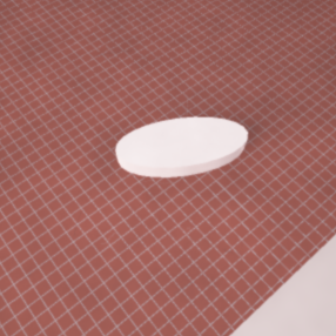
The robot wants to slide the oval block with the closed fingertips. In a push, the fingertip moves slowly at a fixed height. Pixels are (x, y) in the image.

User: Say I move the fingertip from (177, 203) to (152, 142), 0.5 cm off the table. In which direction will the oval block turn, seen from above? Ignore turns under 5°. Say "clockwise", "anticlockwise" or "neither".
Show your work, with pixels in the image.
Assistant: In the image, it goes mostly up.
The center of mass is at (182, 146).
The push's line passes left of the center of mass.
Pushing up, left of the center of mass, turns it clockwise.
Answer: clockwise
